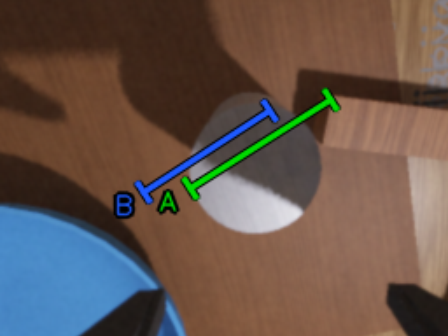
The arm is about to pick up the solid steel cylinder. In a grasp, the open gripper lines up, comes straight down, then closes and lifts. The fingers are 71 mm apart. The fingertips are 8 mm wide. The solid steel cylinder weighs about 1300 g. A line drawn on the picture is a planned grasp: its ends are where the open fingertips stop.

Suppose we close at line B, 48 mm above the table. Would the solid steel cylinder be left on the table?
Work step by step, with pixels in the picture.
Open fingertips: (143, 192) and (269, 110)
Way in: a finger hits the solid steel cylinder at (276, 108).
Answer: Yes.
